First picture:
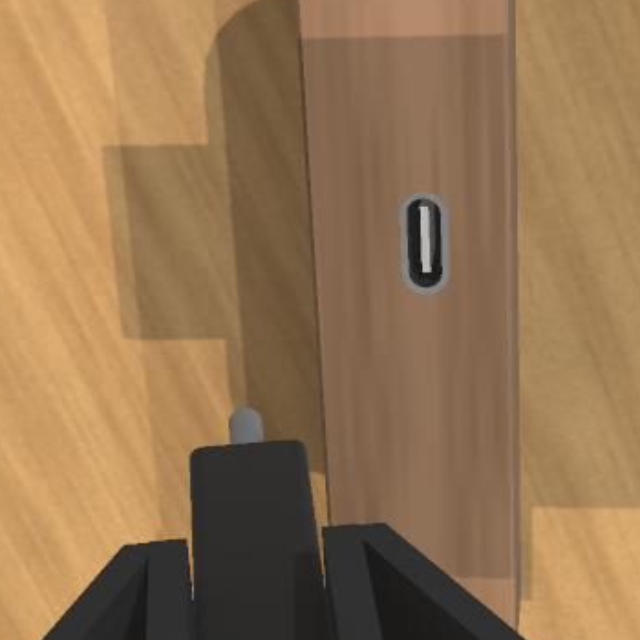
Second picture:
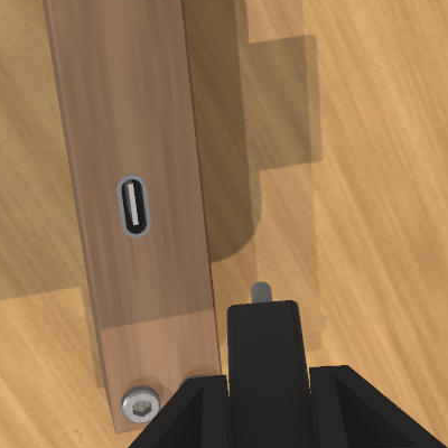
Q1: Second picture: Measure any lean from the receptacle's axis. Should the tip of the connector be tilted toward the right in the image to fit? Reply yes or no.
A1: no
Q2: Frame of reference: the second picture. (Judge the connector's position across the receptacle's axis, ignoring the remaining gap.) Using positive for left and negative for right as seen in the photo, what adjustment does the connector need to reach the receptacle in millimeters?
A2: +10.1 mm
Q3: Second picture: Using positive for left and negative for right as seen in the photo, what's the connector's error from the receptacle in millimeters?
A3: -10.1 mm
